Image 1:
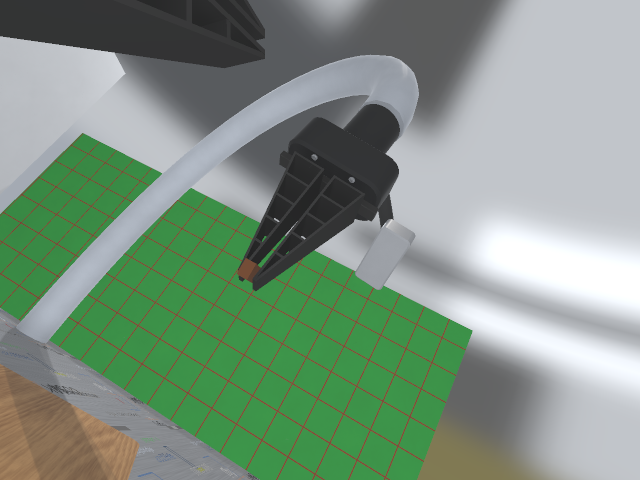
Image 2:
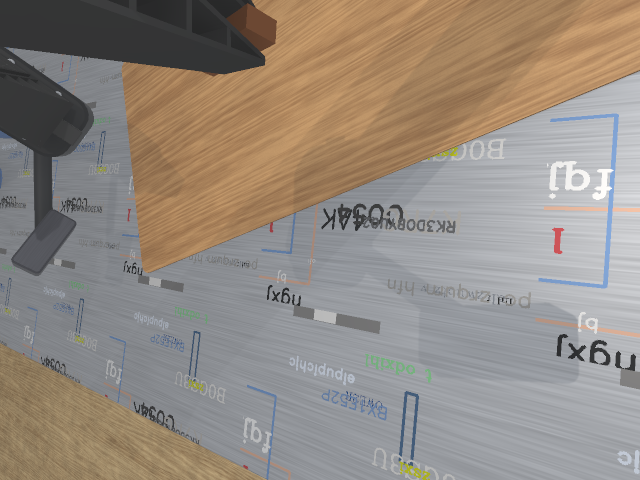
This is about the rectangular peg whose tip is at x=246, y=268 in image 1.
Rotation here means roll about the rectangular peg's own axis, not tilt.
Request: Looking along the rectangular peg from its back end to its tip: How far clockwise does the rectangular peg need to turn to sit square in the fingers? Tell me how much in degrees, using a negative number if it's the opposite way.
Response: -5
